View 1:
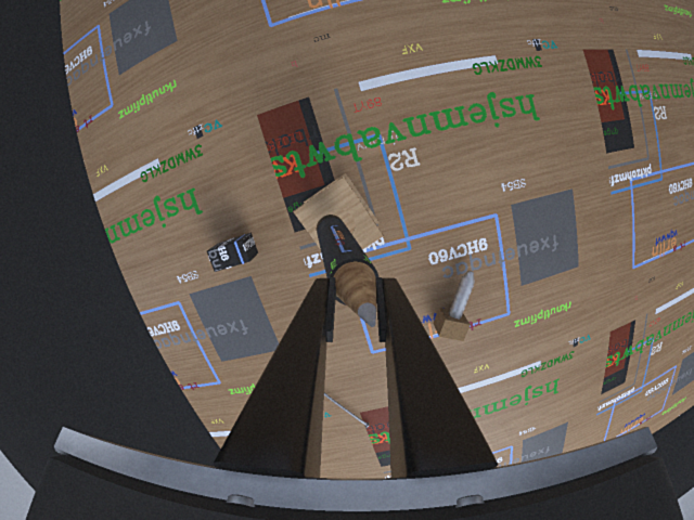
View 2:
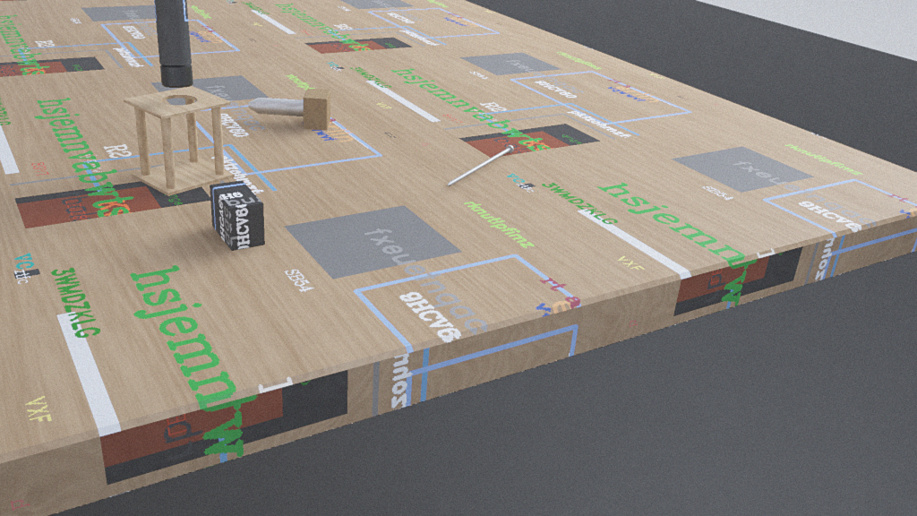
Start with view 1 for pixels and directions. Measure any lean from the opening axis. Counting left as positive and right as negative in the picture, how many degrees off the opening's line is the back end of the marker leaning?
-9.0°

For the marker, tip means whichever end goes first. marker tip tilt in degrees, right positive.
-9.0

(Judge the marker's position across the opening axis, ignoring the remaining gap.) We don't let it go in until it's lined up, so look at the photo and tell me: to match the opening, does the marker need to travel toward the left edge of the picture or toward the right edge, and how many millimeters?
Toward the right edge, 4 mm
